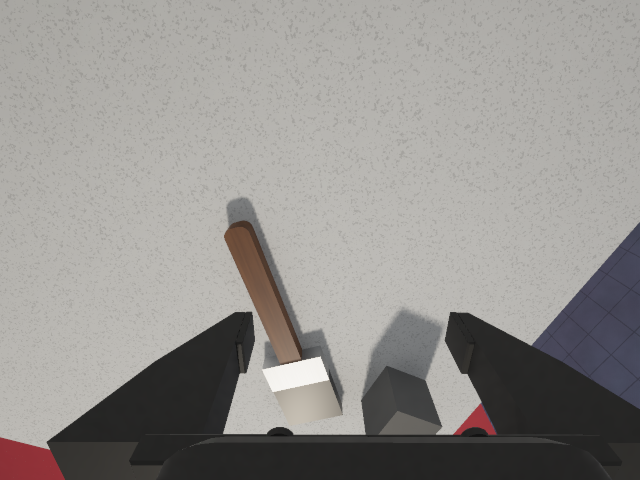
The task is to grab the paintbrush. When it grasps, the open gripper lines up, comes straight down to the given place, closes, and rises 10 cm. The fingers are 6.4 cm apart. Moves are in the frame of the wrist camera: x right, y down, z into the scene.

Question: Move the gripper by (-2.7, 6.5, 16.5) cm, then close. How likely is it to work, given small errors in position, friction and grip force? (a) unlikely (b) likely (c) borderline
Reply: b
